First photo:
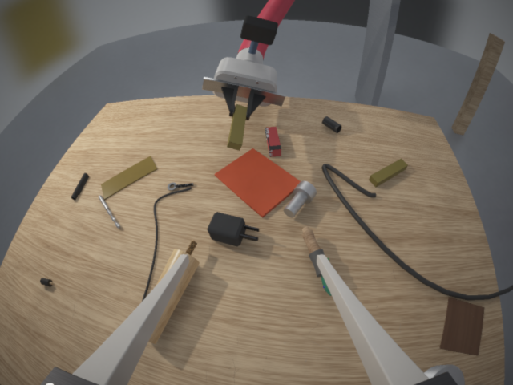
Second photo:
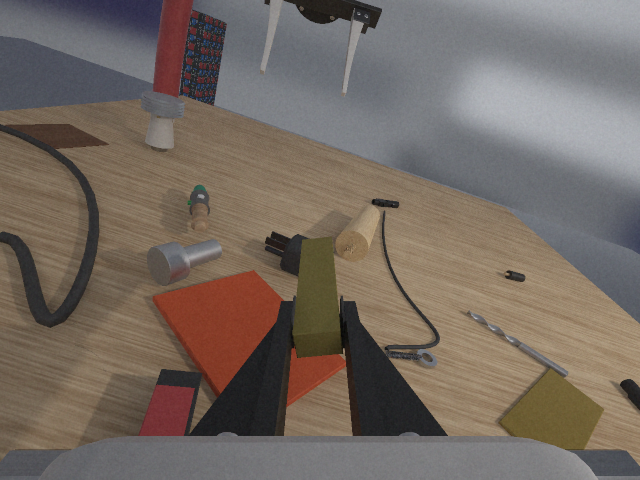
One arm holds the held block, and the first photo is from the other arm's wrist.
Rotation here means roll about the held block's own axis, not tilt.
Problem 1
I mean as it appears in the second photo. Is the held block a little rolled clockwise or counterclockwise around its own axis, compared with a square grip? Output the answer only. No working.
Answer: Counterclockwise

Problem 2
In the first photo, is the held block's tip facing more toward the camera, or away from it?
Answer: Toward

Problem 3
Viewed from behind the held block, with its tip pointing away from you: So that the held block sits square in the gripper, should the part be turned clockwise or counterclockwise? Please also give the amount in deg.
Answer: 7° clockwise

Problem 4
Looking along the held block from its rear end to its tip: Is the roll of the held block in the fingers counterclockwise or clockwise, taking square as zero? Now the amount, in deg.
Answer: 7° counterclockwise

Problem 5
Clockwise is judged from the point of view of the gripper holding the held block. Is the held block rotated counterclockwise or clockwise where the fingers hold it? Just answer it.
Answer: Counterclockwise
